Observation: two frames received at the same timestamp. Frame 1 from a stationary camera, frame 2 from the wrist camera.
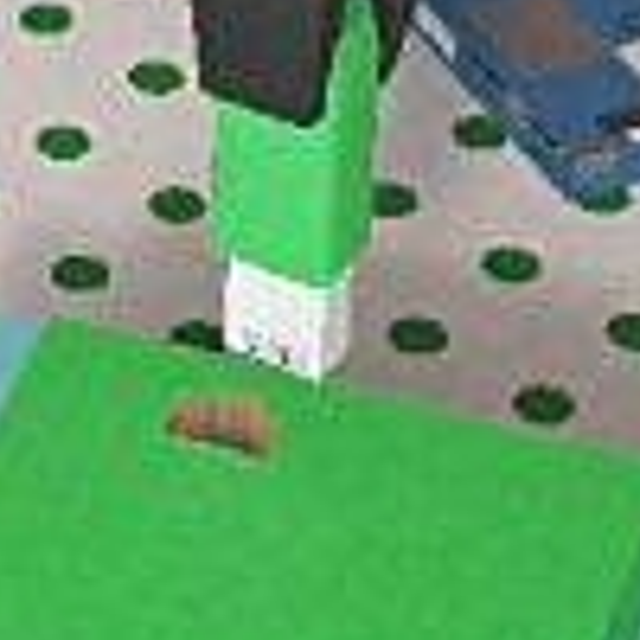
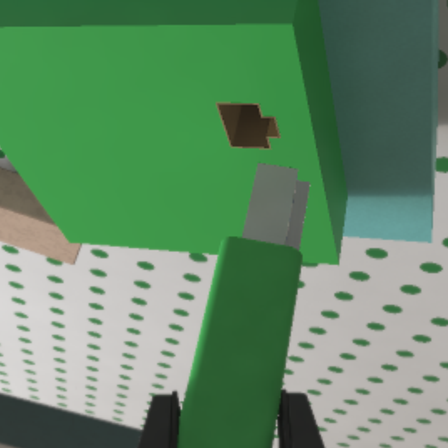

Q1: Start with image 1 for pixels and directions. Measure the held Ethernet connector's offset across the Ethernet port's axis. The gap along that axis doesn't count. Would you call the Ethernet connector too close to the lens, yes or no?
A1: No

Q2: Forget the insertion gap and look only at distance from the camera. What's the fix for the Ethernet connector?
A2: Move it toward the camera.

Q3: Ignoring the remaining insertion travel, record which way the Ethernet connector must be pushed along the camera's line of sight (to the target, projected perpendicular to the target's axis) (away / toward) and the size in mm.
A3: Toward, 4.5 mm

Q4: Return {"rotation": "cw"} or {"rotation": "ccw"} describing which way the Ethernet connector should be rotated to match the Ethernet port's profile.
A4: {"rotation": "ccw"}

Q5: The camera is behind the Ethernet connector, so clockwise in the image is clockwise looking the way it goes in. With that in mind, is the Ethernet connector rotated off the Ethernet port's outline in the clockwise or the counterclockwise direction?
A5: It's rotated off in the clockwise direction.

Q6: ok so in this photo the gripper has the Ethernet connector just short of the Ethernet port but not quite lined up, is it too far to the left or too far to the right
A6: too far to the right

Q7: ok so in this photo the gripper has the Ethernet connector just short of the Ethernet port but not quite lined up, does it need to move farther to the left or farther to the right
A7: farther to the left

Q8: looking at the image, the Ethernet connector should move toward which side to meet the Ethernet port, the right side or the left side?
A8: the left side
